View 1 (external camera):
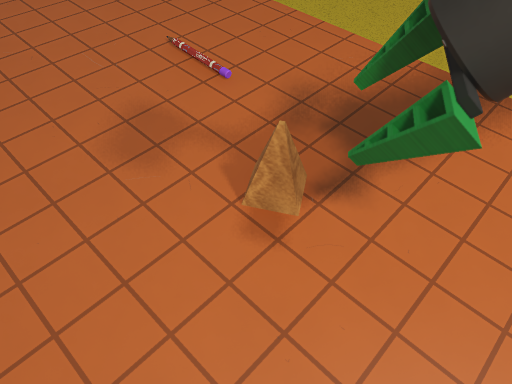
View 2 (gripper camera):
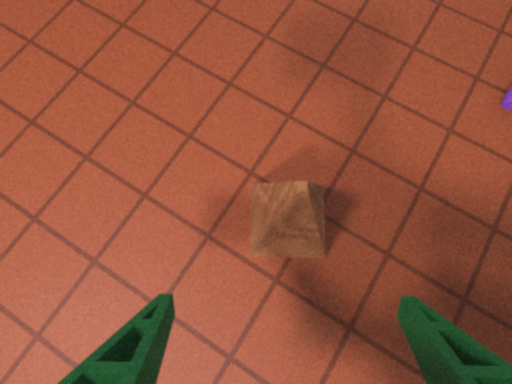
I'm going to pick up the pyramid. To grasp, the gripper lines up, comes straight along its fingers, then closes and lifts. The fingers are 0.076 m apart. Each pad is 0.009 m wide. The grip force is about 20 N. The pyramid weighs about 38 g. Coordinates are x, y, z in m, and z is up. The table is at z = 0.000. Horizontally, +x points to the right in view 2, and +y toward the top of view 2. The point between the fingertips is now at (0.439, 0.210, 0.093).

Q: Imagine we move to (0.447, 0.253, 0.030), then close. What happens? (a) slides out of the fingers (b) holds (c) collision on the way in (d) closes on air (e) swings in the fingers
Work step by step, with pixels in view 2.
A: Open fingertips: (220, 218) and (355, 220)
Their height above the table: 0.030 m
Way in: clear.
The fingers overlap it by 0.013 m from their tips.
Width at the pads: 0.031 m
Once gripped, the pads press on it about 15° from head-on.
Weight: about 38 g
Center of mass: (290, 213)
The pads can hold that.
Answer: b

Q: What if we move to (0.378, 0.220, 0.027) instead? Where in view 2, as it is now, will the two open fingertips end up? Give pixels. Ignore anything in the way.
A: (92, 280) and (232, 281)

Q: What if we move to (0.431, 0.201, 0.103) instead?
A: (134, 336) and (386, 339)
